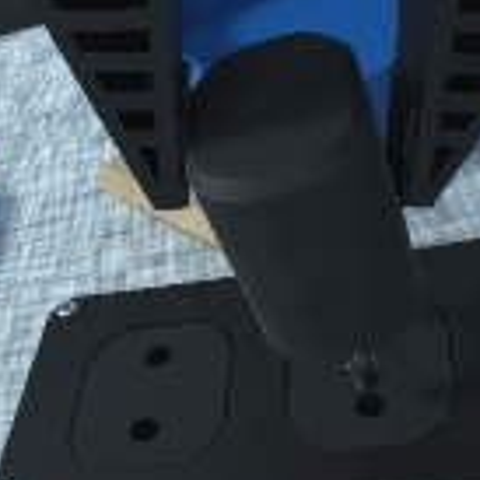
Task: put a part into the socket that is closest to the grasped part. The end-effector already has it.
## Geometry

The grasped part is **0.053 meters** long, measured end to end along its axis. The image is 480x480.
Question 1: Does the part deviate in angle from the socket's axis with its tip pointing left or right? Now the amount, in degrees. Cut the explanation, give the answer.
6 degrees right
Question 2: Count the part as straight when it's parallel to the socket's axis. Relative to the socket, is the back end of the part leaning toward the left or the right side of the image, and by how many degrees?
Toward the left side, 6 degrees
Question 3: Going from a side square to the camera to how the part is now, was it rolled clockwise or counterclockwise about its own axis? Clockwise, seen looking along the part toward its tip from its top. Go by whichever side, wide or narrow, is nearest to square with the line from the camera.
clockwise
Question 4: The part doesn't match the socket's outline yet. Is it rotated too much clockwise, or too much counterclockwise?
It's rotated too much counterclockwise.
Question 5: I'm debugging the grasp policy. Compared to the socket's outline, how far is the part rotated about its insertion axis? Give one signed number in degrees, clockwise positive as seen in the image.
-4°
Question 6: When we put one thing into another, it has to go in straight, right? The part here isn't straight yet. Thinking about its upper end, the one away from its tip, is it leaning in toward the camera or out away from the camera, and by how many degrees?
In toward the camera, 6 degrees.
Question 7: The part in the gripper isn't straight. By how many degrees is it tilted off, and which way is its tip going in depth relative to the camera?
6°, tip away from the camera
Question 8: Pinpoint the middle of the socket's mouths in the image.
(368, 365)
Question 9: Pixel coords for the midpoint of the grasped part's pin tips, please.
(361, 337)
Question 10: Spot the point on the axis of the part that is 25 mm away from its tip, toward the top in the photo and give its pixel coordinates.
(324, 240)
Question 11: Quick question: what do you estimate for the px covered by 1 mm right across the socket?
5.6
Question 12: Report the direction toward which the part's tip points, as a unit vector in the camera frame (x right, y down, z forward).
[0.32, 0.75, 0.58]
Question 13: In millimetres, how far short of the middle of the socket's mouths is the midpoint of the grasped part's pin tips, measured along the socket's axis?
8.0 mm
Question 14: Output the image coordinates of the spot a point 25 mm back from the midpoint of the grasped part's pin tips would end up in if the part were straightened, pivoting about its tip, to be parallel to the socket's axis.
(336, 224)
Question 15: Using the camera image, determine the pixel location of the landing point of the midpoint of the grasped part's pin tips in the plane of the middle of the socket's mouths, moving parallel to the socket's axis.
(368, 368)
